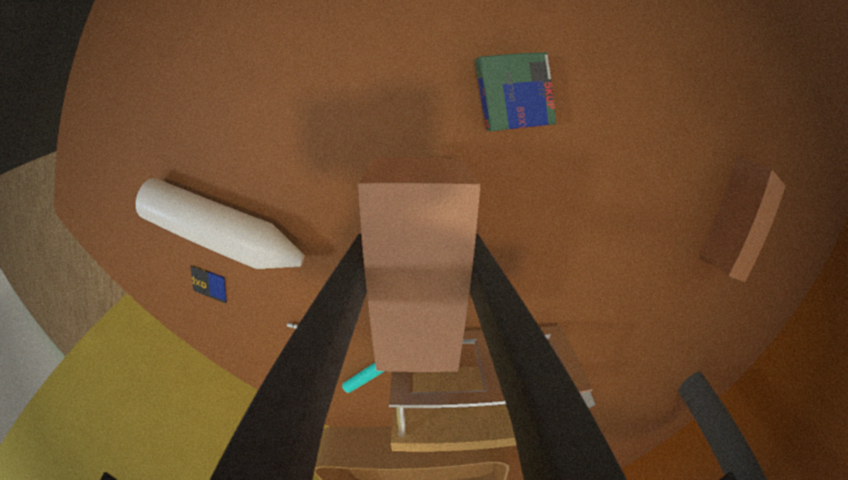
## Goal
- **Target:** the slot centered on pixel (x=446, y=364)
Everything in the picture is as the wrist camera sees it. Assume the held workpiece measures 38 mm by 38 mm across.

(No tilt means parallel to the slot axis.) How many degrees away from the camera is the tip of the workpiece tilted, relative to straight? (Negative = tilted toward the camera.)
1.6°
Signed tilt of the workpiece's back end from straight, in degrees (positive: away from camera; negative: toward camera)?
-1.6°
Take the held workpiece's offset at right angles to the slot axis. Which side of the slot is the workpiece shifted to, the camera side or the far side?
The camera side, 12.6 mm.
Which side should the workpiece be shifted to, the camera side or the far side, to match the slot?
The far side, 12.6 mm.
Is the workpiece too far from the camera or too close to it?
Too close to the camera, by 12.6 mm.
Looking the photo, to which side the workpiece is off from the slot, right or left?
Left
